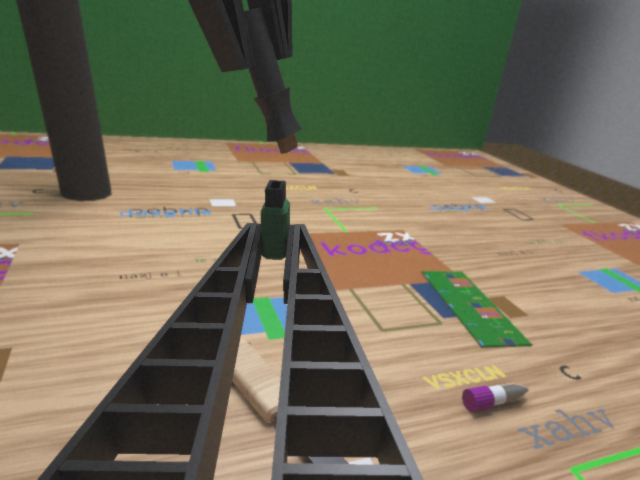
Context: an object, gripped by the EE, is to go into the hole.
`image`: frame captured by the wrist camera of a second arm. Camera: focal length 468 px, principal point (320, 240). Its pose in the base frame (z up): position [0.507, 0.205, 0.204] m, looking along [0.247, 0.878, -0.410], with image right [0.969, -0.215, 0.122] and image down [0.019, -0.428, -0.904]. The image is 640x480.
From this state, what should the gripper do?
Tilt the object's tail end 18 degrees to the right and 2 degrees nearer to the camera, pivoting on its tip. Roll it 32 degrees anticlockwise, as seen from its tail end. Shift the object 4.6 mm to the left and 0.9 mm nearer to the camera. Then push it straight in.
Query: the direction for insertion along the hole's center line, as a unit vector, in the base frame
[0.09, -0.01, -1.00]
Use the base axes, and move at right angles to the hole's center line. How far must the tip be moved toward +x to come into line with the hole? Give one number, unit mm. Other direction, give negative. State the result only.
-4.7
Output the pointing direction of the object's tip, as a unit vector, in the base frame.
[0.38, -0.09, -0.92]
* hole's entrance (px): (275, 184)
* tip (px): (289, 150)
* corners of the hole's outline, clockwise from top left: (272, 181), (281, 181), (278, 188), (269, 187)
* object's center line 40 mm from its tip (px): (249, 19)
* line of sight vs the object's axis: 78 degrees
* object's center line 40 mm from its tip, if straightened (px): (290, 14)
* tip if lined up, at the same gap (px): (275, 150)
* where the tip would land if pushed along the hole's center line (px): (289, 183)
